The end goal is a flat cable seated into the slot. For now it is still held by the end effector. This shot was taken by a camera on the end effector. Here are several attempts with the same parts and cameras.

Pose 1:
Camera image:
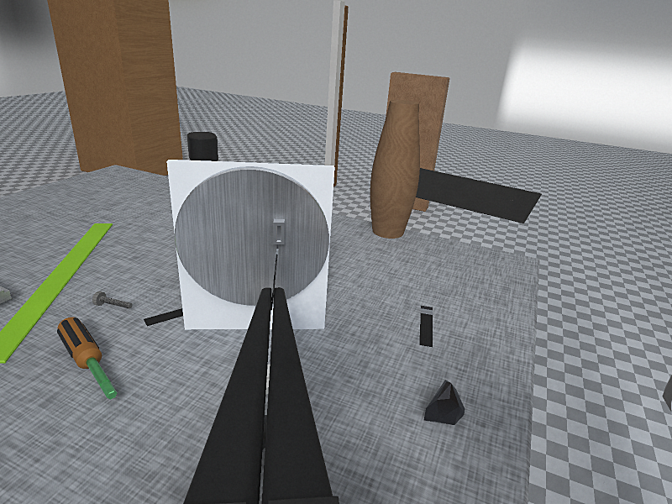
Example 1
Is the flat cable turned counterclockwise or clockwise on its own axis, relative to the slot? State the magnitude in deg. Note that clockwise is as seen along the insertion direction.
6° clockwise

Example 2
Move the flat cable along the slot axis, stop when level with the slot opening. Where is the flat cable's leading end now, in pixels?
(277,236)

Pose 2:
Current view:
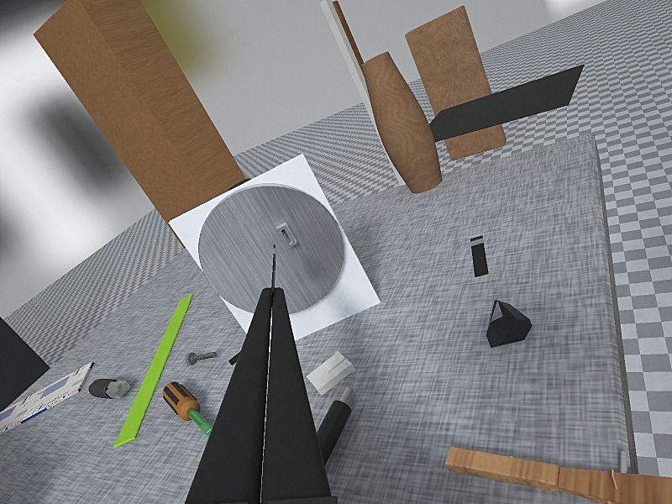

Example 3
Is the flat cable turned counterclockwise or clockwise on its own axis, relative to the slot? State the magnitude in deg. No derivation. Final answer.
26° clockwise

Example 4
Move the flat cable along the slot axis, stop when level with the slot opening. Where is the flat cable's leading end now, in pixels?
(278,231)

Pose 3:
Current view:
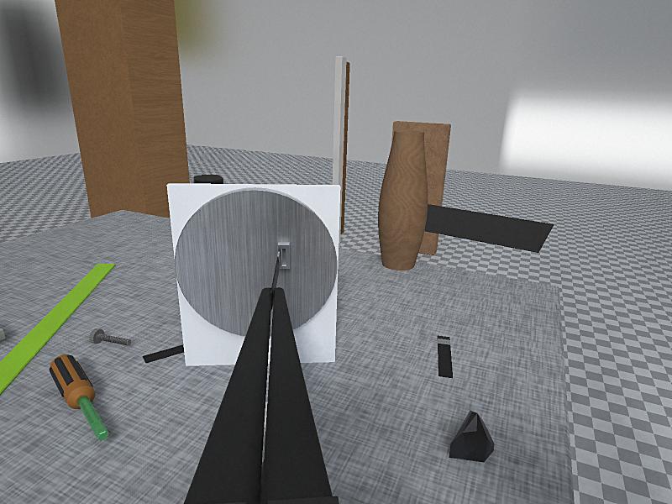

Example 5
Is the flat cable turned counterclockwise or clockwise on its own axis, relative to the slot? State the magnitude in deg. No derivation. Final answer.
1° counterclockwise

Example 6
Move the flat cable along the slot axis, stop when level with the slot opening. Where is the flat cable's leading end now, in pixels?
(279,253)

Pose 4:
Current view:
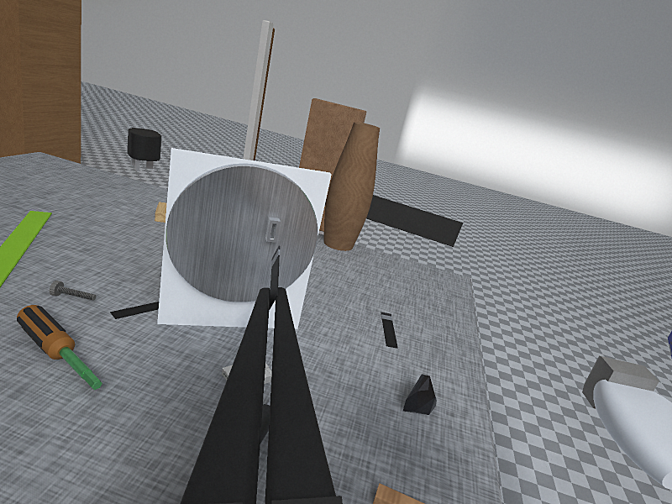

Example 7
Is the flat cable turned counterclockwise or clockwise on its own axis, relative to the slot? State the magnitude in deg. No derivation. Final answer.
15° clockwise

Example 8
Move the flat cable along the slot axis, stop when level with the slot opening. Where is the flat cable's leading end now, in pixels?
(268,231)

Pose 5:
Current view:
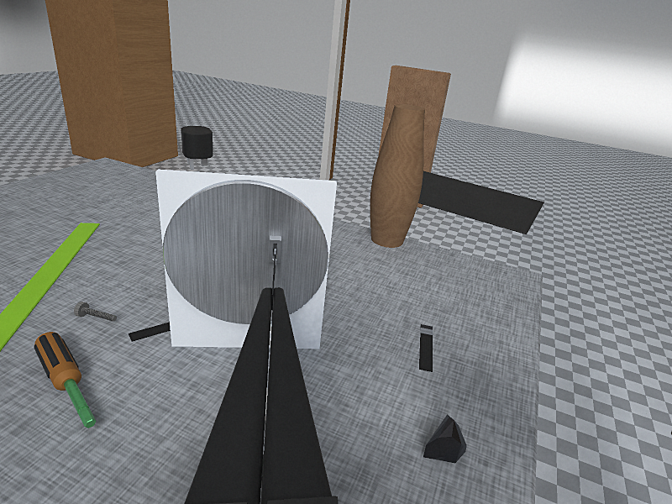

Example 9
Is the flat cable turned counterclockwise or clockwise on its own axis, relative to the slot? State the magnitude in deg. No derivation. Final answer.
1° counterclockwise

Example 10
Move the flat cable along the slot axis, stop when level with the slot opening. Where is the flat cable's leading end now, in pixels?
(275,251)

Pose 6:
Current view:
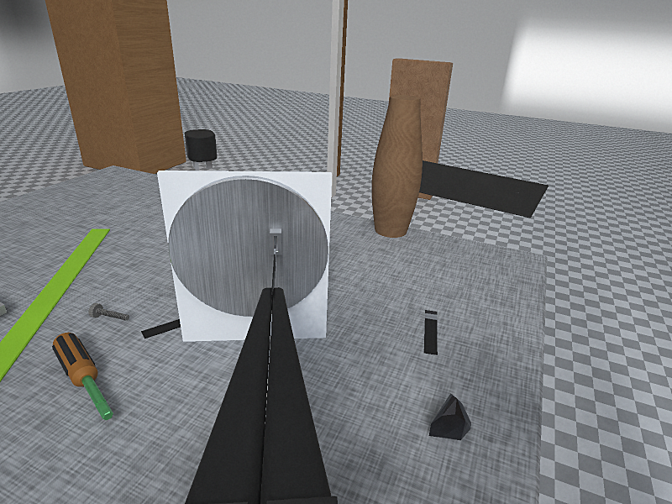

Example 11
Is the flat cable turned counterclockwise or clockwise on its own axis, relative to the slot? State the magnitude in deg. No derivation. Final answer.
0°

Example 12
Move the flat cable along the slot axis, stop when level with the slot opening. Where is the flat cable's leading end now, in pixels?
(275,244)

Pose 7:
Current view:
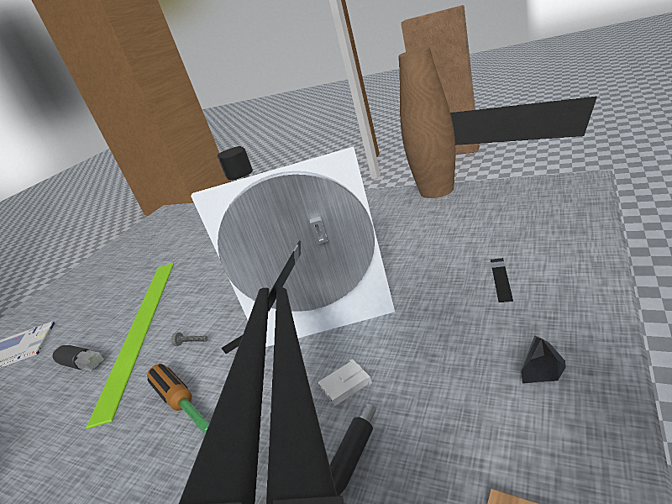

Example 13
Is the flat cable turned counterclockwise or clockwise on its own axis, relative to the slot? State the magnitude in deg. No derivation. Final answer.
17° clockwise

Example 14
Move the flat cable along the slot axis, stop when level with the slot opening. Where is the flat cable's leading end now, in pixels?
(299,236)

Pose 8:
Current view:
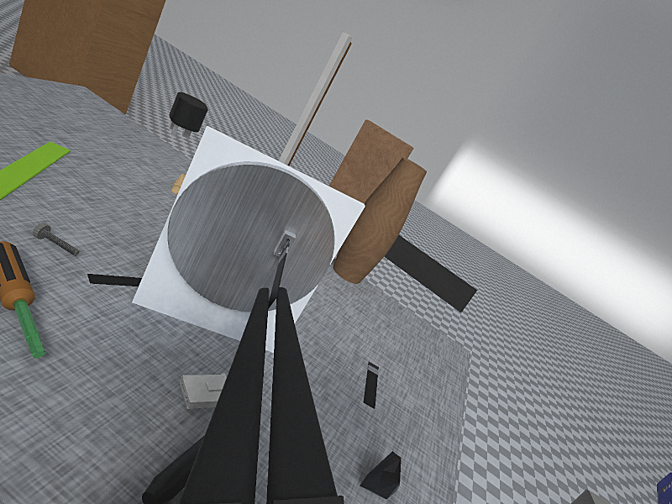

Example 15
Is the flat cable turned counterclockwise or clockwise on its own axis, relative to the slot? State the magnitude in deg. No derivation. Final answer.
3° clockwise

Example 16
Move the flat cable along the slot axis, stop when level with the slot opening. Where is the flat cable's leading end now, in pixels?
(285,246)
